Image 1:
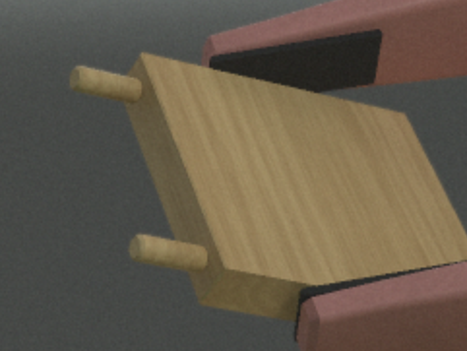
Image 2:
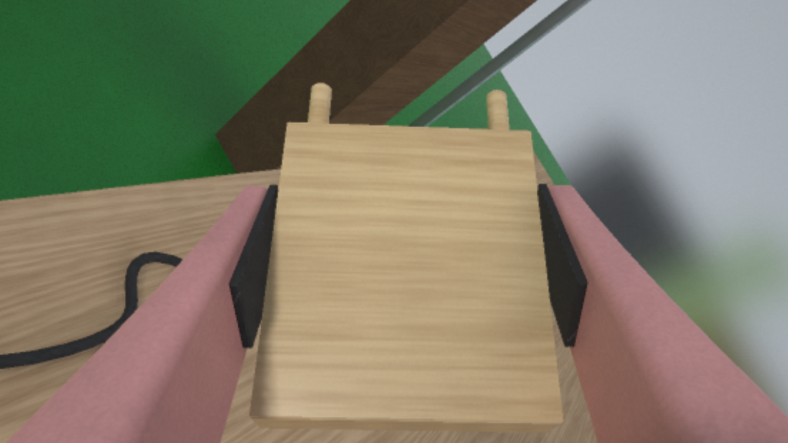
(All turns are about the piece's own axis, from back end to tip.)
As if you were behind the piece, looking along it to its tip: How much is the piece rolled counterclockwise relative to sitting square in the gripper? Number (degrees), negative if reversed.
-3
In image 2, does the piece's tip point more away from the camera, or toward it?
away
